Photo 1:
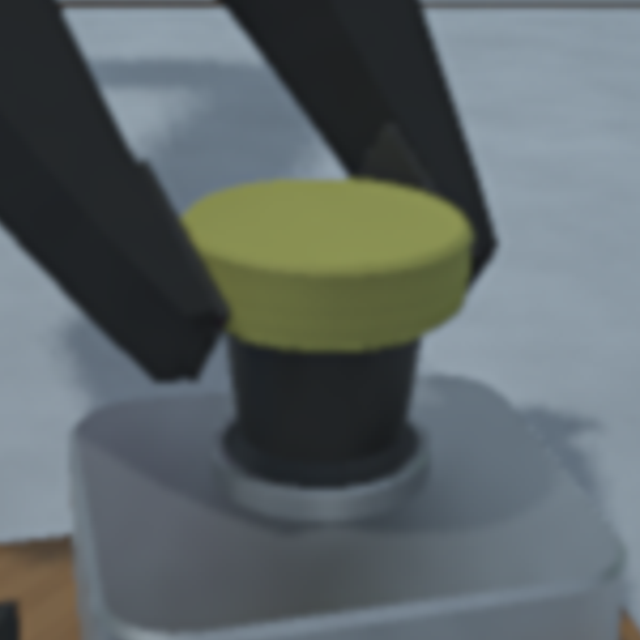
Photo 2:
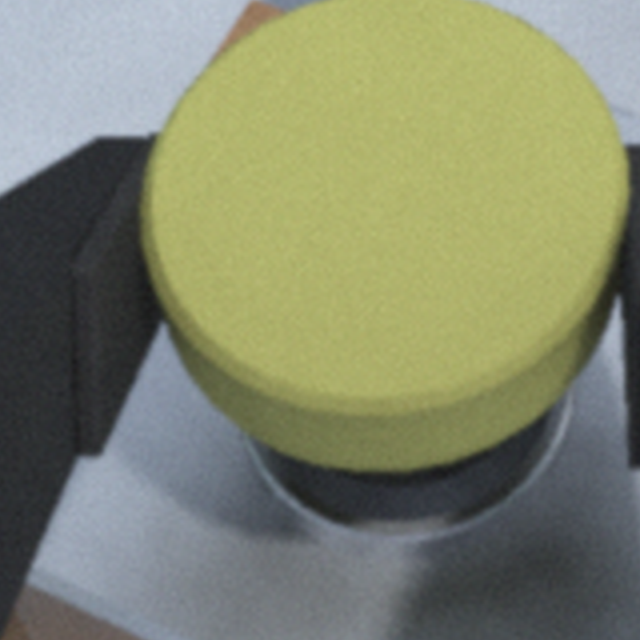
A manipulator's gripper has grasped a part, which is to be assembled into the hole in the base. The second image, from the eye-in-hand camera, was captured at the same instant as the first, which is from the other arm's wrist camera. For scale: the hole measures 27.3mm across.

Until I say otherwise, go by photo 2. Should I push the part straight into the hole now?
Yes. It's lined up and straight, so push it straight in.
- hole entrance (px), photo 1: (322, 438)
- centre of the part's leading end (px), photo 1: (322, 422)
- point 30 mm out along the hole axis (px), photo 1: (326, 232)
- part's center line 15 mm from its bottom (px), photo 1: (324, 322)
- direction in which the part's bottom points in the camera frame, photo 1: [-0.06, 0.92, 0.38]
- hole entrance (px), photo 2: (406, 369)
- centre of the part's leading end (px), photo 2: (404, 356)
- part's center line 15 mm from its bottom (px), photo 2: (395, 271)
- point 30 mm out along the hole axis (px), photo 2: (387, 189)
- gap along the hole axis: 2.4 mm
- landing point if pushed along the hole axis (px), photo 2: (406, 369)
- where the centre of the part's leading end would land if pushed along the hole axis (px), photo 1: (322, 438)
